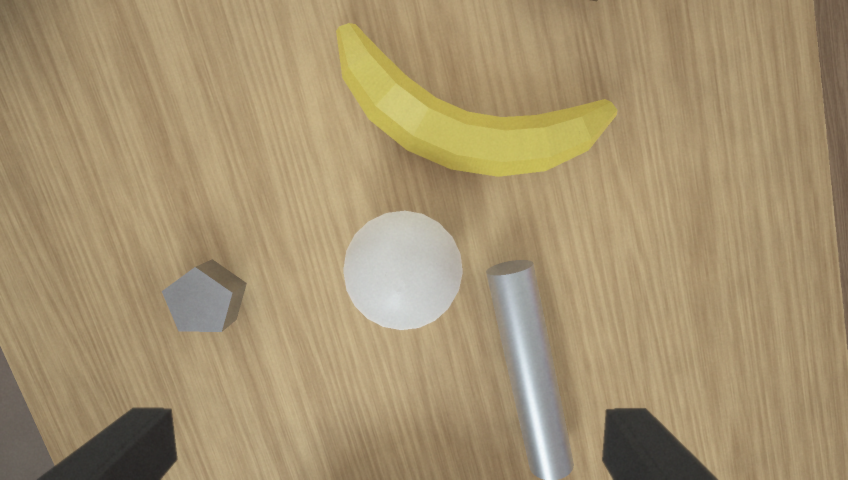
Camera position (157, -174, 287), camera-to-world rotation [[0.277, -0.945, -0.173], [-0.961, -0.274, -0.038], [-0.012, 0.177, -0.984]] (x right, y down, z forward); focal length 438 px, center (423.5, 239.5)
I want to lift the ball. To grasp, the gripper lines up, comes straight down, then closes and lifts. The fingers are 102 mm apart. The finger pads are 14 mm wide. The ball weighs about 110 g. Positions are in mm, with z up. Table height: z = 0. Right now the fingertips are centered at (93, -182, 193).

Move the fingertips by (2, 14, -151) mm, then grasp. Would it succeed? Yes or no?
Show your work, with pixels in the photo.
Open fingertips: (302, 264) and (479, 263)
Their height above the table: 42 mm
Way in: clear.
The fingers overlap it by 28 mm from their tips.
Width at the pads: 67 mm
Once gripped, the pads press on it about 10° from head-on.
Weight: about 110 g
Center of mass: (403, 269), 5 mm horizontally from the middle of where it's gripped
The pads can hold that.
Answer: Yes
